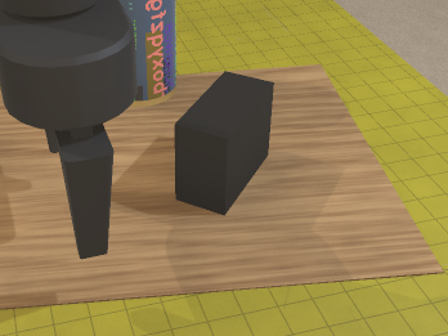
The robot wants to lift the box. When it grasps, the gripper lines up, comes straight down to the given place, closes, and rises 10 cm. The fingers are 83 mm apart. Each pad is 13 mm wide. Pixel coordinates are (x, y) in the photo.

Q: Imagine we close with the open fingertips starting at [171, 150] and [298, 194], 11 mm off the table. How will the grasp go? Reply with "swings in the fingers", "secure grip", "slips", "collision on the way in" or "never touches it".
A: secure grip
